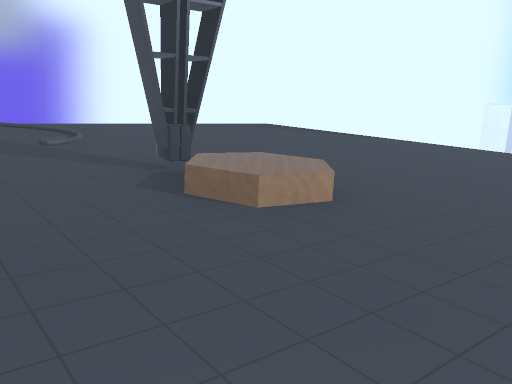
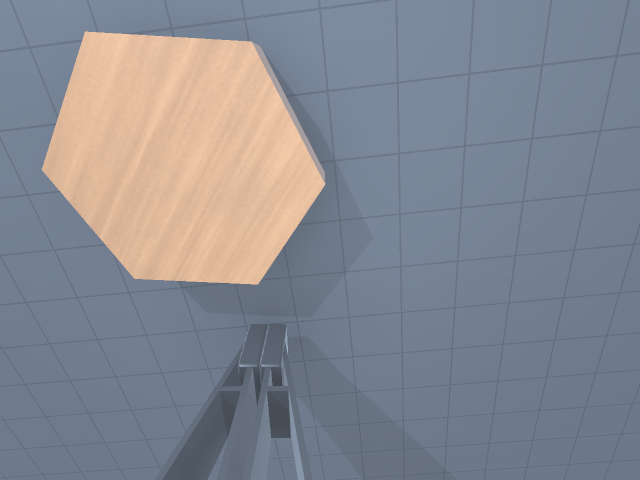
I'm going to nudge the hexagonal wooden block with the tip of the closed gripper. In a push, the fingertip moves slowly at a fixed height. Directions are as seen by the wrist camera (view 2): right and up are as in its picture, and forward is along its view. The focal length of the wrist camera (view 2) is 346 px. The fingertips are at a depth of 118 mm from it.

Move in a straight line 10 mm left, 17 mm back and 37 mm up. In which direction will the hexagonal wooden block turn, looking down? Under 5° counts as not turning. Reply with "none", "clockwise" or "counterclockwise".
none

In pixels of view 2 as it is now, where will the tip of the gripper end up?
[225, 236]

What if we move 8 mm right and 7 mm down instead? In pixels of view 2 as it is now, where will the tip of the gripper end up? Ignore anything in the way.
[293, 367]

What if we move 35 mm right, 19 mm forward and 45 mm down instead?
[366, 444]
